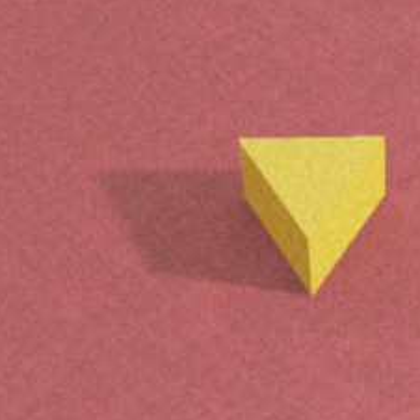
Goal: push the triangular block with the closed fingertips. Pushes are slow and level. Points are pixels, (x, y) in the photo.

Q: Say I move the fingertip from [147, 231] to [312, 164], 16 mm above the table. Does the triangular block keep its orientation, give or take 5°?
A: No.

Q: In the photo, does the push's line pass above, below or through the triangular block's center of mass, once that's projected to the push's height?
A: Above it

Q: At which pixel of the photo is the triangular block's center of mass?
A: [312, 199]

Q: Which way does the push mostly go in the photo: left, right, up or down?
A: right
